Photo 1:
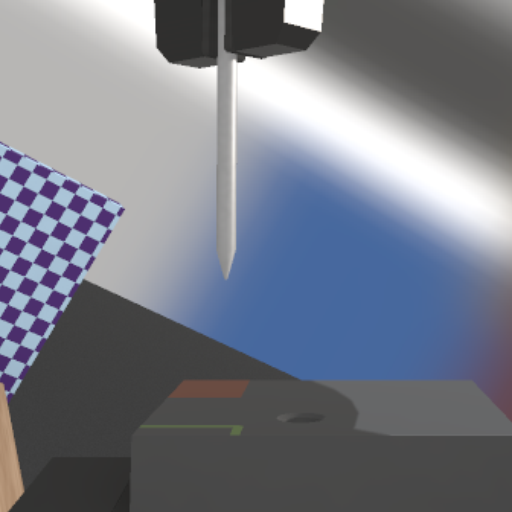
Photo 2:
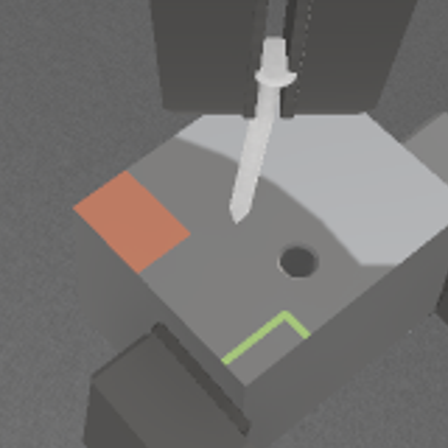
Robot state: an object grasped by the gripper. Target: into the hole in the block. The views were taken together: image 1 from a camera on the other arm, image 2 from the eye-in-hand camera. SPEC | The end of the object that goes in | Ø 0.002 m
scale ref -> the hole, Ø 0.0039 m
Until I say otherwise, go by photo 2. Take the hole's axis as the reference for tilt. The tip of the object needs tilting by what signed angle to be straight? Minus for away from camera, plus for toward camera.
+3°
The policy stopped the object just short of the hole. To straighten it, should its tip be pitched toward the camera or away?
Its tip should be pitched toward the camera.
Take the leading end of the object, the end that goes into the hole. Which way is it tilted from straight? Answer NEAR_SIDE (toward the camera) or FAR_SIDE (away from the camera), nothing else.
FAR_SIDE
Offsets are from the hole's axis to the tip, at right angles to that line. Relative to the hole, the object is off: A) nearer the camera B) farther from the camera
A
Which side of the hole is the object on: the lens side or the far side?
the lens side
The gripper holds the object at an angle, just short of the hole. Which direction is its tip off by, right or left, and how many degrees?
Left, 4 degrees
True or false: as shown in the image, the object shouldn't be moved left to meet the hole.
True
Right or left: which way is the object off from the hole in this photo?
It's off to the left.
